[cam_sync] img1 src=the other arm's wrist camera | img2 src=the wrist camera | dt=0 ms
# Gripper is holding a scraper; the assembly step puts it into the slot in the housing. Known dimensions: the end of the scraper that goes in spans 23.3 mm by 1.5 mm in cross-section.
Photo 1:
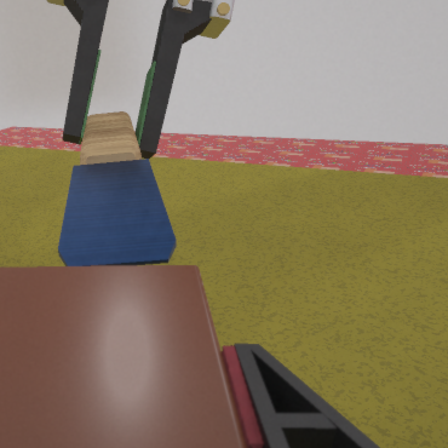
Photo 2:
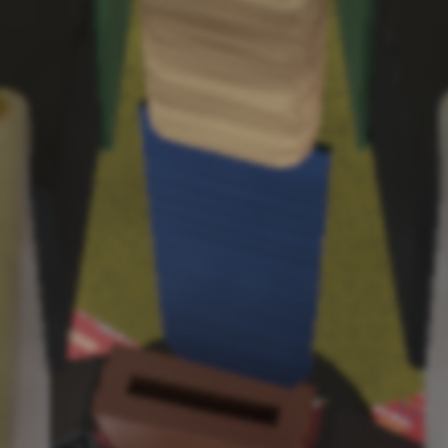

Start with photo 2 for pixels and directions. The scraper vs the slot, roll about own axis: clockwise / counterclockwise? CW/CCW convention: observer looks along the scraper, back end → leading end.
Clockwise

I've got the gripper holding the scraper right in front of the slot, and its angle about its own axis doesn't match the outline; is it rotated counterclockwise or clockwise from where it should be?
It's rotated 3.9° clockwise from where it should be.

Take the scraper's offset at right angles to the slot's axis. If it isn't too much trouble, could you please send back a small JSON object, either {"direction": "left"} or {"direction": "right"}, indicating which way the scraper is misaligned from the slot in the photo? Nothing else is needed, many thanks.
{"direction": "right"}

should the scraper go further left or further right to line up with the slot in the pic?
further left

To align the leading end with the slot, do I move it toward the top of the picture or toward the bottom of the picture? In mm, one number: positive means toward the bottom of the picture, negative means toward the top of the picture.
+1.5

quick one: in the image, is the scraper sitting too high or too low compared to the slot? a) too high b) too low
a

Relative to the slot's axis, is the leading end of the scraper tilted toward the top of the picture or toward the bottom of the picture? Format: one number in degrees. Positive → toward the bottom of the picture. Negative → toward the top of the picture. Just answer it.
+9.6

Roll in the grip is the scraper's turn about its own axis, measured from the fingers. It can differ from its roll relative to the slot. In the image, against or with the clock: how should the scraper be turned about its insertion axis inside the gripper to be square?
against the clock

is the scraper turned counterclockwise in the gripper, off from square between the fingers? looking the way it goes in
no

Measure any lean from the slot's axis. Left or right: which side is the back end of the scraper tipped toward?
Right
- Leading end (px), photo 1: (117, 265)
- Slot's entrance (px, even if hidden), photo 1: (85, 299)
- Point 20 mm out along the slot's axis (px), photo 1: (88, 232)
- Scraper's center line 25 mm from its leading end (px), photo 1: (114, 217)
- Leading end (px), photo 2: (236, 373)
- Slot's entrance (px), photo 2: (203, 400)
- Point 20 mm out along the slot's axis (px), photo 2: (195, 371)
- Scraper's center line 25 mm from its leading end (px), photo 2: (236, 303)
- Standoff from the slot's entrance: 13.2 mm
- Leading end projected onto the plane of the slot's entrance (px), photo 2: (239, 392)
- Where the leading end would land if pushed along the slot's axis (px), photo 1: (119, 312)

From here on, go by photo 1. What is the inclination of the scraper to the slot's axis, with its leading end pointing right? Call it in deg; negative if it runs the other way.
+0.3
